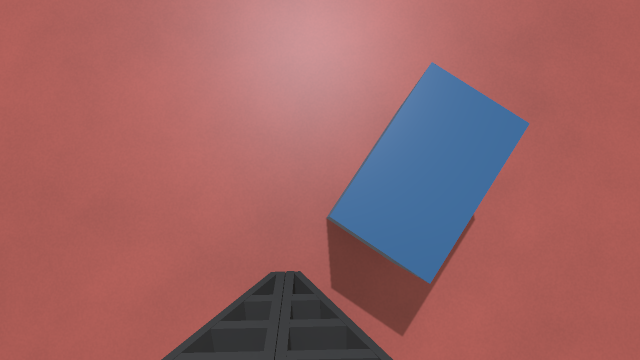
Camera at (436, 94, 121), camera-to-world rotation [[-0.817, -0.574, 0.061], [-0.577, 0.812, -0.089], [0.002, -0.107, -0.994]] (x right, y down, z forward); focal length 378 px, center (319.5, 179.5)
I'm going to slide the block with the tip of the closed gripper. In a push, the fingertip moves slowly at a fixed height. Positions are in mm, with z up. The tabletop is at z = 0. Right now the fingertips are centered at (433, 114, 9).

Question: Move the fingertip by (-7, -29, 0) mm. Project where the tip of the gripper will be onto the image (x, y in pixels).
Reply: (363, 215)

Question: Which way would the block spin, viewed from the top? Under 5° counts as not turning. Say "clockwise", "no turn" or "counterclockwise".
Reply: no turn
